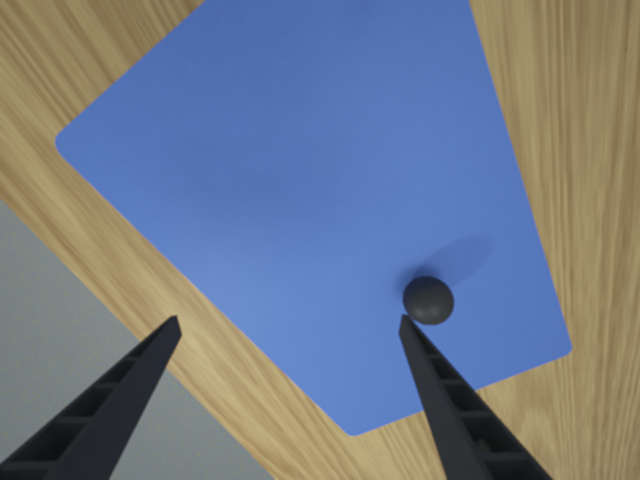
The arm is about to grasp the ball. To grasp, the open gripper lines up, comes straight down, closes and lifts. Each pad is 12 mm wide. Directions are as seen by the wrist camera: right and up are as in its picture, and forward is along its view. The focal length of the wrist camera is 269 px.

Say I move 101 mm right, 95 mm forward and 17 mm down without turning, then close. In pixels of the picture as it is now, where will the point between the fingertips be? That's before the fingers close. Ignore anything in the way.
[425, 309]

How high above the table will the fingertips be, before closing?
24 mm

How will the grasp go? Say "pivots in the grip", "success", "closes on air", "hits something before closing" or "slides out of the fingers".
success
